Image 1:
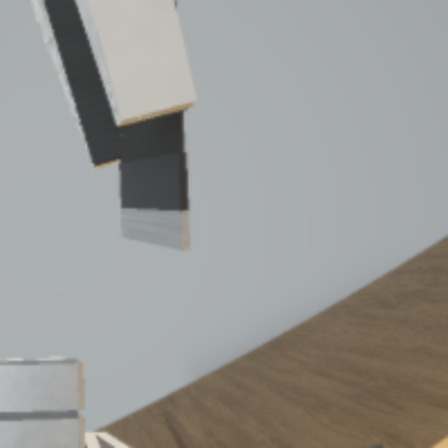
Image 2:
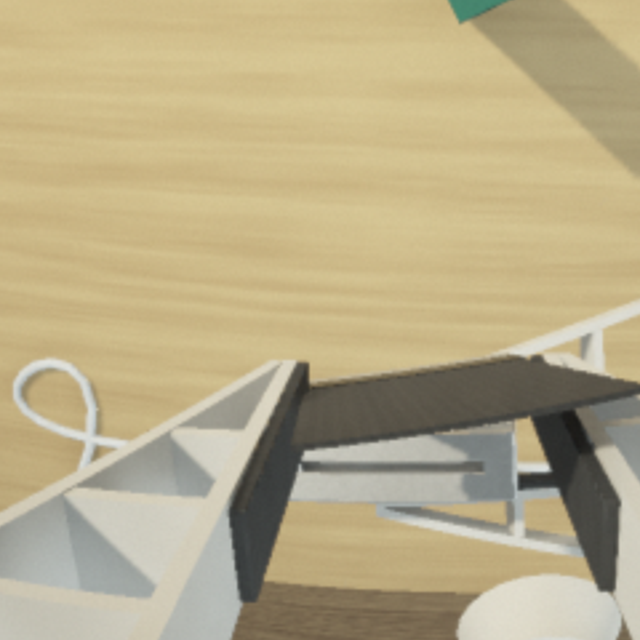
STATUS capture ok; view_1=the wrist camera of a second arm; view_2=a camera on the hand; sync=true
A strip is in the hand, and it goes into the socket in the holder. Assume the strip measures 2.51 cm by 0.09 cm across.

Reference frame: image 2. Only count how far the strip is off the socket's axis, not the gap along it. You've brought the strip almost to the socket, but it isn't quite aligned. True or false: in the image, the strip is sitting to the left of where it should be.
False

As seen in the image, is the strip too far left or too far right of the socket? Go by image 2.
Too far right

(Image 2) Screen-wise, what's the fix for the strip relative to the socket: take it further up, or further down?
Take it further down on the screen.

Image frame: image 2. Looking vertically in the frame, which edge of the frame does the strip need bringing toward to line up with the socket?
The bottom edge

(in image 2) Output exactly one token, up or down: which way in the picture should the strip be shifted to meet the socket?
down

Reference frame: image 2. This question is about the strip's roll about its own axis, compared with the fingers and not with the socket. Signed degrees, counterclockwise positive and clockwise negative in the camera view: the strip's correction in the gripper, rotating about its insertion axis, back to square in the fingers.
-6°

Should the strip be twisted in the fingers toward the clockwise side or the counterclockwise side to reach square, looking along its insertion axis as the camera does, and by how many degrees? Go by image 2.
the clockwise side, 6 degrees

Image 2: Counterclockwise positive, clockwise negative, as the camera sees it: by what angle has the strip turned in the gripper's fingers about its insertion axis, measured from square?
6°

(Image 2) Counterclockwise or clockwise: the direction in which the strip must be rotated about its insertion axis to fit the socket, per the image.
clockwise

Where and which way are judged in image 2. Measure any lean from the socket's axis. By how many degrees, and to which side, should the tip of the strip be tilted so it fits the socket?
13° to the right

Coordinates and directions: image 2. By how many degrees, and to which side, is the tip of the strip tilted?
13° to the left

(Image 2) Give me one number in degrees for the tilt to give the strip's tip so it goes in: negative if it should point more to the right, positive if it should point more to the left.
-13°
